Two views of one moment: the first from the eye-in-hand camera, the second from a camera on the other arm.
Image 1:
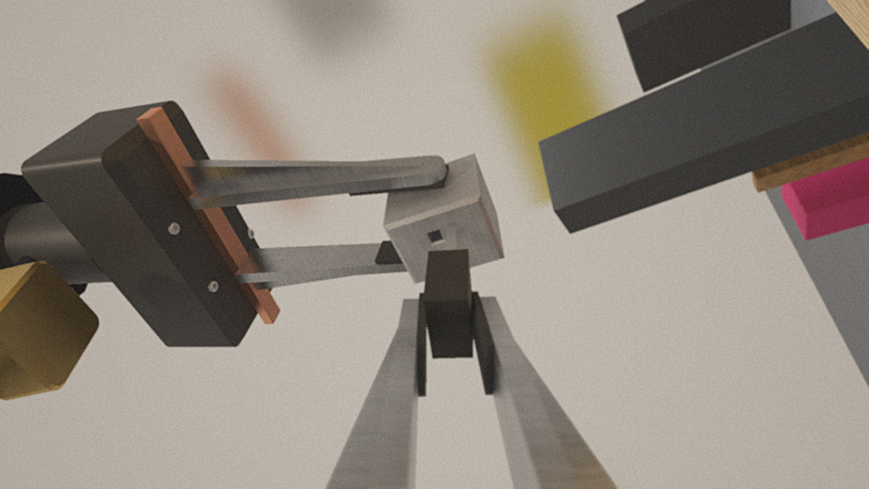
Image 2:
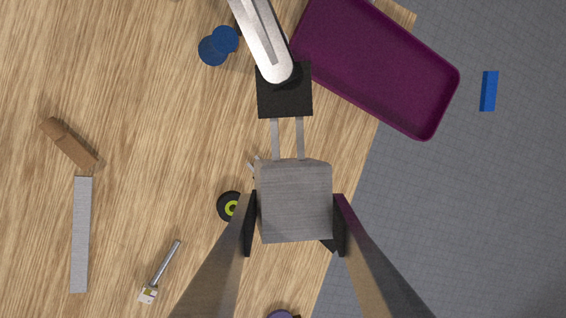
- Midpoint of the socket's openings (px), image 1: [441, 249]
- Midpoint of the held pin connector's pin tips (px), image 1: [453, 244]
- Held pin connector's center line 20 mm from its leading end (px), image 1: [451, 278]
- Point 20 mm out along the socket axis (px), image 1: [441, 285]
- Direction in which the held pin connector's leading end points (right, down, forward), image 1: [0.07, -0.59, 0.80]
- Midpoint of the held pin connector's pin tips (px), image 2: [288, 159]
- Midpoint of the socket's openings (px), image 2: [292, 160]
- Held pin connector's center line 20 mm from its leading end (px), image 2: [286, 117]
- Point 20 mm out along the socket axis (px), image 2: [291, 117]
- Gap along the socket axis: 0.000 m
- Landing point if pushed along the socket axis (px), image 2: [288, 160]
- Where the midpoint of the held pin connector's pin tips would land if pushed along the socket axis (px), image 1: [453, 243]
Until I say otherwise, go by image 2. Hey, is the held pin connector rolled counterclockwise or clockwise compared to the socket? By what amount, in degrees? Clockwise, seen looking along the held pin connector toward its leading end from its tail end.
15° clockwise
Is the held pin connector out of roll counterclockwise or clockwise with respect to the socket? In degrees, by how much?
15° clockwise
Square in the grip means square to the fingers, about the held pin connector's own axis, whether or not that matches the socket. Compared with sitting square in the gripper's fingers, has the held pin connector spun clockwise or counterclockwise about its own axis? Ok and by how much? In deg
5° counterclockwise
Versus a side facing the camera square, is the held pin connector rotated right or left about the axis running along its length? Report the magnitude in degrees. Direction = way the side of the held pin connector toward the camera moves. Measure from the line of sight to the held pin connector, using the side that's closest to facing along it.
5° left
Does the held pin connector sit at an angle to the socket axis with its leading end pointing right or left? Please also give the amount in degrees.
2° right
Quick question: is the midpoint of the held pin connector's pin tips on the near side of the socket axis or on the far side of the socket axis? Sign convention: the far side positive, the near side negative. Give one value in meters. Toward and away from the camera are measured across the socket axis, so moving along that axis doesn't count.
0.005
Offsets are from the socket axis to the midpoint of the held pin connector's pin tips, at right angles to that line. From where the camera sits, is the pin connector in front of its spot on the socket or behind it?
behind
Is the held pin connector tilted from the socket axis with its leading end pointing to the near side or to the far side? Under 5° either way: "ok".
ok
